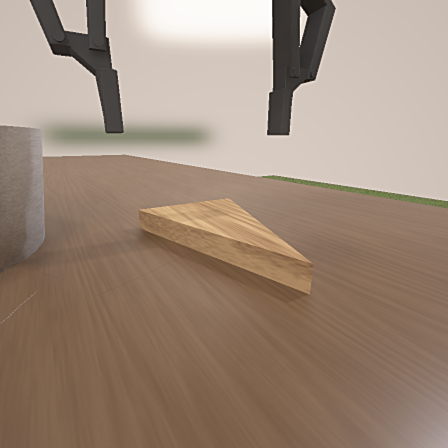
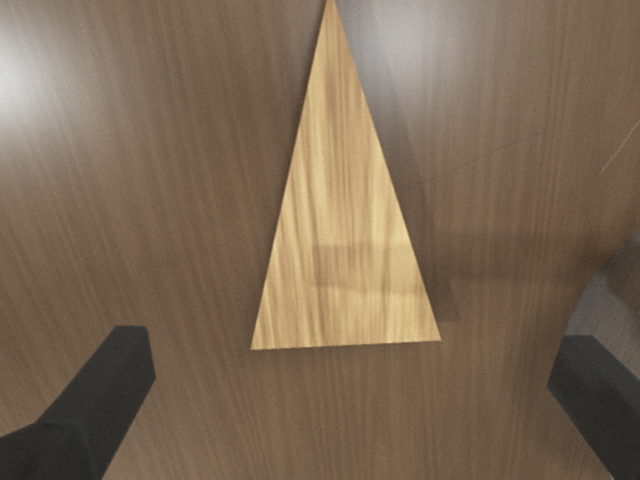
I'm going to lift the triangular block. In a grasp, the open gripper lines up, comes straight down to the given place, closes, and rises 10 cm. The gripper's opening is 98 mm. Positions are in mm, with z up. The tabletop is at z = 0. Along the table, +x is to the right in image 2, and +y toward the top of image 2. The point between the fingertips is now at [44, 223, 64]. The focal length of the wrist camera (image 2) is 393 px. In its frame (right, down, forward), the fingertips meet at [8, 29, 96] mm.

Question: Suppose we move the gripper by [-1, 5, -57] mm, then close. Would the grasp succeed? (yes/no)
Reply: yes

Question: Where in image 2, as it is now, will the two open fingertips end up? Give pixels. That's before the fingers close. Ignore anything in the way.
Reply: [208, 241] and [471, 247]

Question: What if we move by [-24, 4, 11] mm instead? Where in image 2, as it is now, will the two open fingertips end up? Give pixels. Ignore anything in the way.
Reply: [17, 373] and [476, 382]

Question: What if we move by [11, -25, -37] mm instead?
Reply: [237, 342] and [511, 347]
